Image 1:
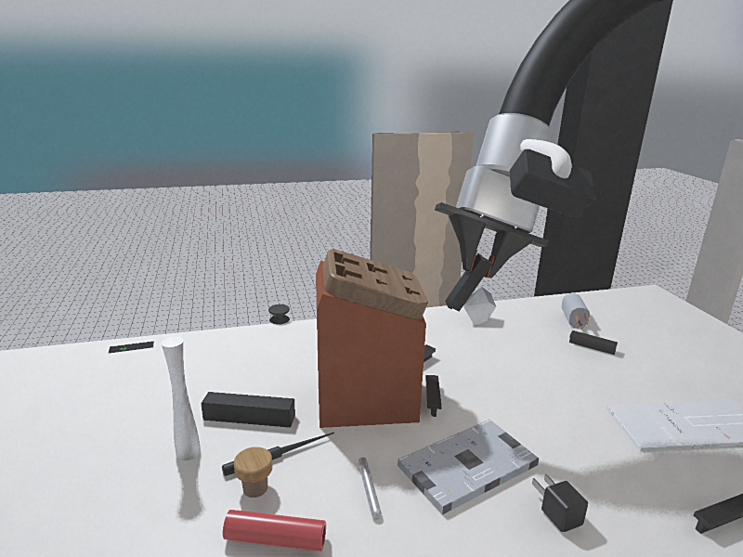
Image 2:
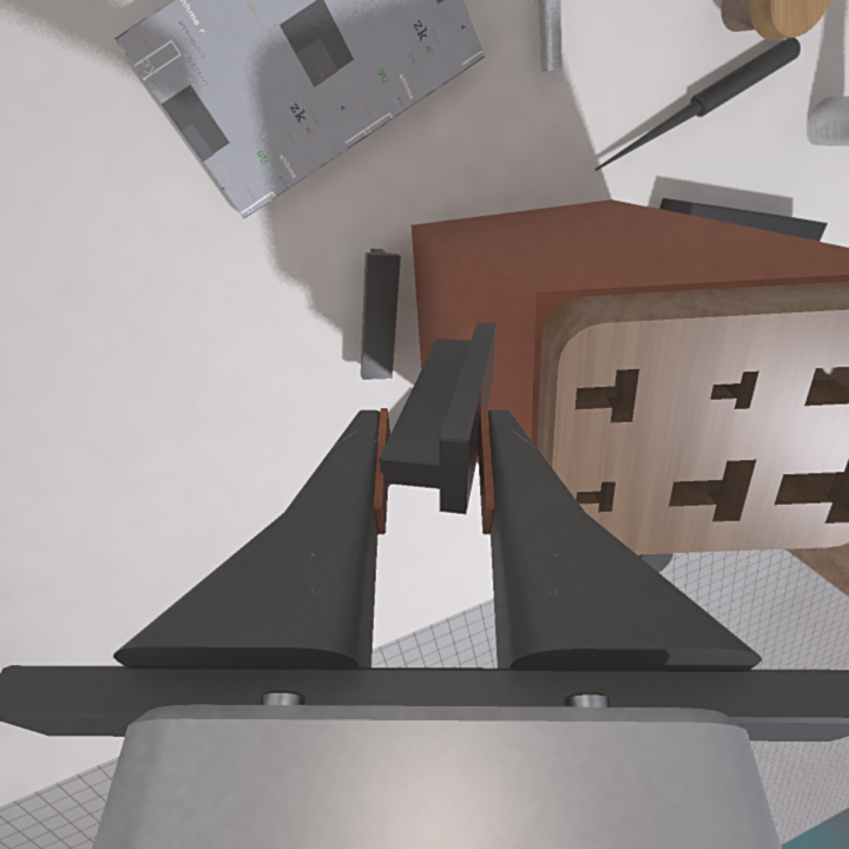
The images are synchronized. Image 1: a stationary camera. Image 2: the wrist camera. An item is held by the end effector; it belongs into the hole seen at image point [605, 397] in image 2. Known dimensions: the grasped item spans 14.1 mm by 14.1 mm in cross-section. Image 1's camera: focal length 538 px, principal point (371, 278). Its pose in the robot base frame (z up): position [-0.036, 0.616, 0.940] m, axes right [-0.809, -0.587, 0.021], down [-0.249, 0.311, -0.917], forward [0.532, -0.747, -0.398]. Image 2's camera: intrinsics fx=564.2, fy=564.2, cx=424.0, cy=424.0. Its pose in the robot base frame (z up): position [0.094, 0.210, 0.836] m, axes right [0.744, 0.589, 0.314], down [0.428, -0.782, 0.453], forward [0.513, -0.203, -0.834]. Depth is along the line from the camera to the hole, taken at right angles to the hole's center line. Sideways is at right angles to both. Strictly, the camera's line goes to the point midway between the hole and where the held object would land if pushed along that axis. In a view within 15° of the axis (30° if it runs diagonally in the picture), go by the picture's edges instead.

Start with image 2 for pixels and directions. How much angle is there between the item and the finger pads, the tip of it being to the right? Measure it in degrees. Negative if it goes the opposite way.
10

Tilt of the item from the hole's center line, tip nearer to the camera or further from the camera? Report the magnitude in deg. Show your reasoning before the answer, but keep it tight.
Tip at (465, 349)
50 mm back along its center line: (429, 457)
If it were straight, that would be at (480, 463)
The difference has a component of 21.3 px nearer to the camera
At about 5.14 px/mm, that's 21.3 / 5.14 = 4.1 mm
Its rear end leans asin(4.1 / 50) = 5° that way, so its tip points further from the camera
Answer: Further, 5 degrees

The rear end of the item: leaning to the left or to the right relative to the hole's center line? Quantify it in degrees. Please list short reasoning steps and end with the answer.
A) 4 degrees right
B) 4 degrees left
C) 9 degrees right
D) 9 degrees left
Tip at (465, 349)
50 mm back along its center line: (429, 457)
If it were straight, that would be at (480, 463)
The difference has a component of 44.0 px to the left
At about 5.89 px/mm, that's 44.0 / 5.89 = 7.5 mm
Its rear end leans asin(7.5 / 50) = 9° that way, so its tip points to the right
Answer: D

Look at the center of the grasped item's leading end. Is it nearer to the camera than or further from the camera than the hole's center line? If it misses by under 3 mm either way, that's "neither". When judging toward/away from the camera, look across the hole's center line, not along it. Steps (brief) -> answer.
Image 2: tip at (465, 349), hole at (605, 397)
Image 1: tip at (452, 307), hole at (413, 292)
Let g be the gap along the axis, d the offset away from image 2's camera, and s the offset to the right in image 2
s ≈ -27.8 mm
In image 2 it looks -26.4 mm out along the axis: 0.52 g + 0.84 d + 0.15 s = -26.4
In image 1 it looks 1.1 mm out along the axis: 0.94 g + 0.26 d - 0.21 s = 1.1
Solving: g = 2.8 mm, d = -28.2 mm
Answer: Nearer
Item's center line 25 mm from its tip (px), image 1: (467, 286)
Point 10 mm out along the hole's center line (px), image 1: (417, 282)
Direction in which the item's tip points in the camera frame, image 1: [-0.50, 0.80, 0.32]
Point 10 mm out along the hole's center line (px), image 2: (616, 416)
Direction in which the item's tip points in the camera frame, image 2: [0.18, -0.48, 0.86]
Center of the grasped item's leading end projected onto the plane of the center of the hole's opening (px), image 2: (465, 345)
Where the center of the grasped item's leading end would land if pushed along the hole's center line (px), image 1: (451, 309)

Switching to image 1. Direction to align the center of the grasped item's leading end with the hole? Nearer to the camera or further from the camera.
Further

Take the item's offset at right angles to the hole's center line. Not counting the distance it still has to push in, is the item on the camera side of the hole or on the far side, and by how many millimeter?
On the camera side, 2.1 mm.
